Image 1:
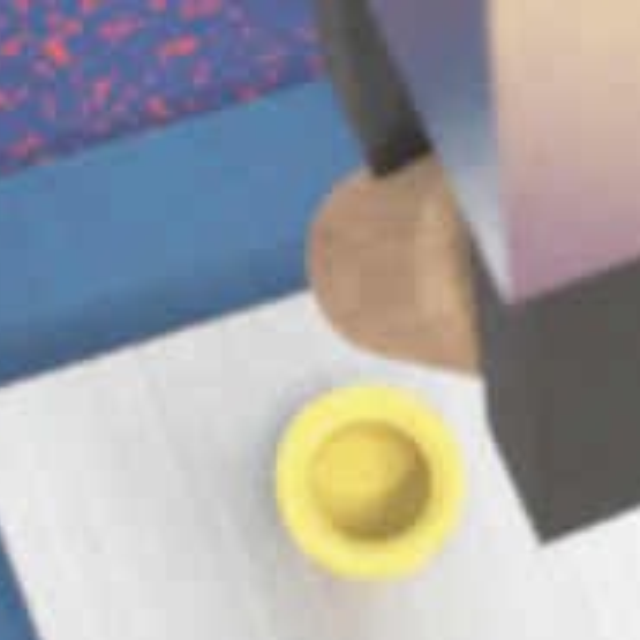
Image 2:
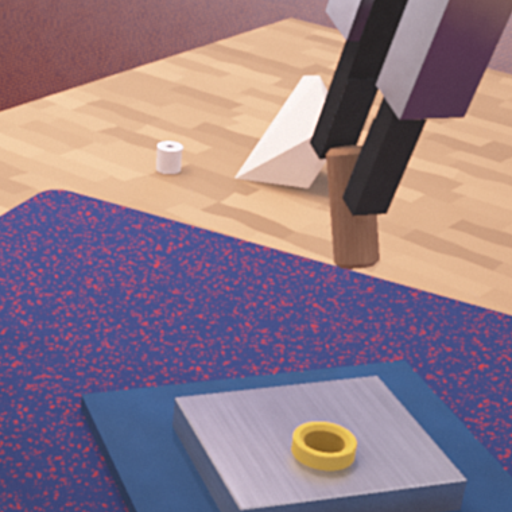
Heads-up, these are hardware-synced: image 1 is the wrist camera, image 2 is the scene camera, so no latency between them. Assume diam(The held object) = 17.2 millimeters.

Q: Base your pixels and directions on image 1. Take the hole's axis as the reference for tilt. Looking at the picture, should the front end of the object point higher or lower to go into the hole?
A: lower
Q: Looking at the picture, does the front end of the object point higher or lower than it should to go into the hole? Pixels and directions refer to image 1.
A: higher
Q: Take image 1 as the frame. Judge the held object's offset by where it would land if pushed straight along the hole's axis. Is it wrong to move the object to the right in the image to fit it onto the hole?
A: No
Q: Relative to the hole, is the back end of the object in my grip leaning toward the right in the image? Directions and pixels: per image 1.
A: Yes
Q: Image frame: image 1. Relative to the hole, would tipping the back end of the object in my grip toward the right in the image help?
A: No
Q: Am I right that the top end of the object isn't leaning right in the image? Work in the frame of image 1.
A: No
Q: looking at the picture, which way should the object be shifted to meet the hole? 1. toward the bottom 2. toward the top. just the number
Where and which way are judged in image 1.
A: 1
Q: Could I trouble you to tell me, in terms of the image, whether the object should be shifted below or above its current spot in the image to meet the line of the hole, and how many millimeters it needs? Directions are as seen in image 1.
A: Below, 3.1 mm
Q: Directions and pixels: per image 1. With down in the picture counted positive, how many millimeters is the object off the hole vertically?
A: -3.1 mm
